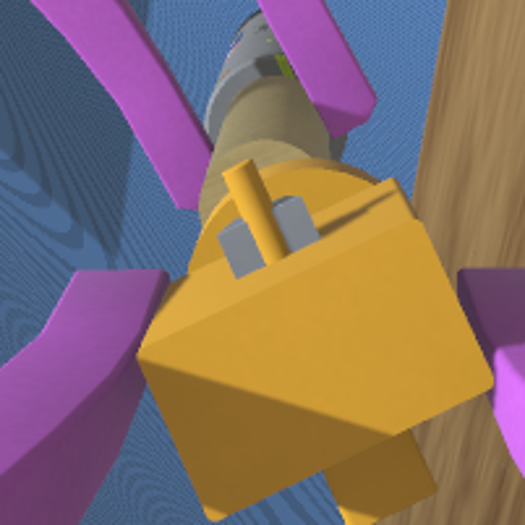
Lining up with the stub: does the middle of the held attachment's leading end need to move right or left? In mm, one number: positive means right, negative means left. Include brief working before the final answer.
Leading end at [311, 278], stub at [265, 207]
Gap along the axis ≈ 27.1 mm
Pushed straight on, it lands at [311, 207]
Its miss has a component of 45.2 px right
Scale that way ≈ 9.2 px/mm
Offset = 45.2 / 9.2 = 4.9 mm
Answer: -4.9
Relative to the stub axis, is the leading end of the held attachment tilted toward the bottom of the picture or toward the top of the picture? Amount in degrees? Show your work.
Leading end at [311, 278]
30 mm back along its center line: [315, 358]
If it were straight, that would be at [311, 401]
The difference has a component of 42.1 px toward the top of the picture
At about 14.2 px/mm, that's 42.1 / 14.2 = 3.0 mm
Its rear end leans asin(3.0 / 30) = 6° that way, so its leading end points toward the bottom of the picture
Answer: 6° down
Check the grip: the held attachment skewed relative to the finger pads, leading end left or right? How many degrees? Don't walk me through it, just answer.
1° left
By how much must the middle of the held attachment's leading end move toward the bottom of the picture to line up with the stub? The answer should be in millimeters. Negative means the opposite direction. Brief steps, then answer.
Leading end at [311, 278], stub at [265, 207]
Gap along the axis ≈ 27.1 mm
Pushed straight on, it lands at [311, 207]
Its miss has a component of 0.7 px toward the bottom of the picture
Scale that way ≈ 9.19 px/mm
Offset = 0.7 / 9.19 = 0.1 mm
Answer: -0.1
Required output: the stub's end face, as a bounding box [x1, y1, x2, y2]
[199, 140, 332, 273]
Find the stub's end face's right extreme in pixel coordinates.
[332, 206]
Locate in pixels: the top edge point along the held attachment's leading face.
[311, 158]
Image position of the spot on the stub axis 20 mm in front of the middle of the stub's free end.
[259, 256]
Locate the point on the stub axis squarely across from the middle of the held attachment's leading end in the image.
[256, 278]
